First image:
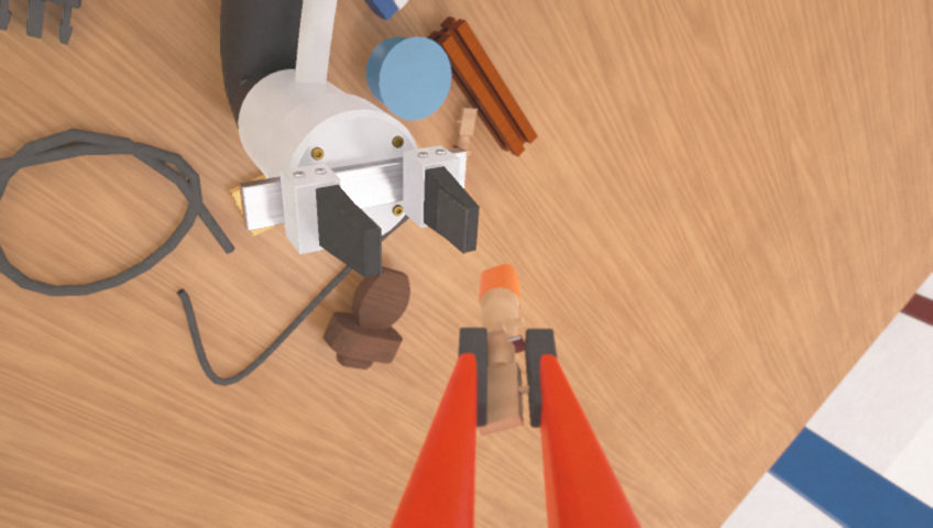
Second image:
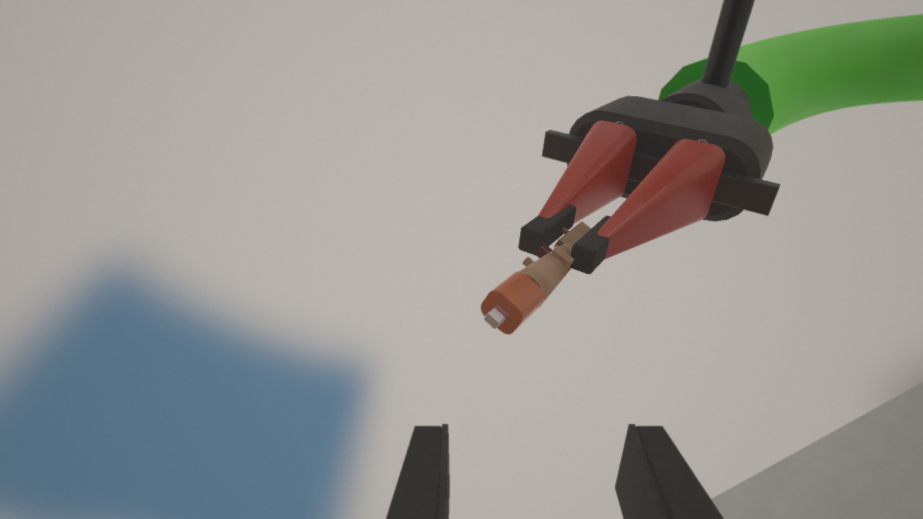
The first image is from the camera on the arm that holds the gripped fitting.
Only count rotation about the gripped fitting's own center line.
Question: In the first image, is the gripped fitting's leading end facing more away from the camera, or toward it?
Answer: Away
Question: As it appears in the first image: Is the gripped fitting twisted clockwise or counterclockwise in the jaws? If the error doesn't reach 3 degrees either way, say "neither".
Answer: Counterclockwise
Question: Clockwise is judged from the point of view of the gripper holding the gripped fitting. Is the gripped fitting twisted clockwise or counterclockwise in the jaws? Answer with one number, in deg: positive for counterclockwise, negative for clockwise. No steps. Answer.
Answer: 24
